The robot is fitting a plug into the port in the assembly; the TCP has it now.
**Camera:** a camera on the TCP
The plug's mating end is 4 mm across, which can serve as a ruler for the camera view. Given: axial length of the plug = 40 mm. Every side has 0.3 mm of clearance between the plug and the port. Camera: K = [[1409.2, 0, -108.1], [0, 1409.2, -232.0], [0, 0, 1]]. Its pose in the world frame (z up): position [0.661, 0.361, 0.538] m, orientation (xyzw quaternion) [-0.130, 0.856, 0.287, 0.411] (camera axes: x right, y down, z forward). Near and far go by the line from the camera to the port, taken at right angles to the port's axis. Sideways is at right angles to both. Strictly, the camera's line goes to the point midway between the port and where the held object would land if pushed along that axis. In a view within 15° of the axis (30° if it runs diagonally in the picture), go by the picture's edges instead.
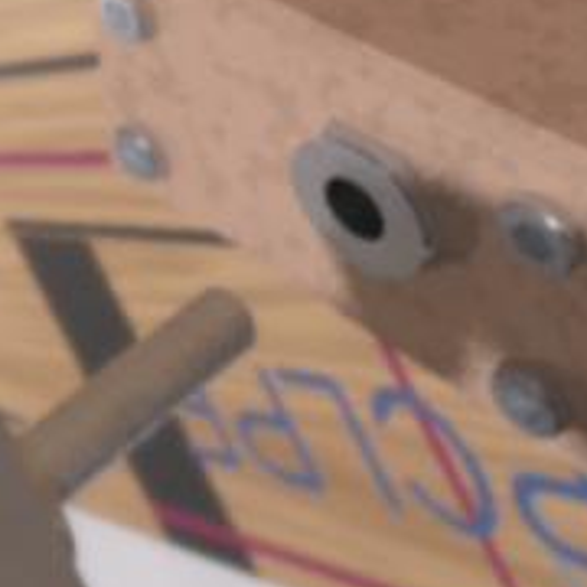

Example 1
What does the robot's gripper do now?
Swing the plug's back end 5.5° away from the viewer, pivoting on its tip. Then guide it straight in.

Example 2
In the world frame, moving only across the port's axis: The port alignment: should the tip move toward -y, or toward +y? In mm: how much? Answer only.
0 mm

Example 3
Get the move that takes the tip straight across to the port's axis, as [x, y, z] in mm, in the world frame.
[0.0, 0.1, 0.0]

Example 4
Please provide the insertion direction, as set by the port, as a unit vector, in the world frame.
[0.00, 0.00, -1.00]

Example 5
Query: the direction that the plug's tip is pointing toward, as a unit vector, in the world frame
[0.00, 0.10, -0.99]
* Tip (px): (235, 312)
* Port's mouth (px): (354, 208)
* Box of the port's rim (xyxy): [324, 176, 385, 241]
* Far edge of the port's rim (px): (338, 222)
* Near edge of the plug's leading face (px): (245, 303)
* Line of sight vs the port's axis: 54.8°
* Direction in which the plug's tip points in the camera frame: [0.78, -0.30, 0.56]

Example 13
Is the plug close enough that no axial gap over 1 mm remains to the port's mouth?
No
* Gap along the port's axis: 11 mm
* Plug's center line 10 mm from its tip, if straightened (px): (115, 418)
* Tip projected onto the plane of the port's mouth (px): (354, 208)
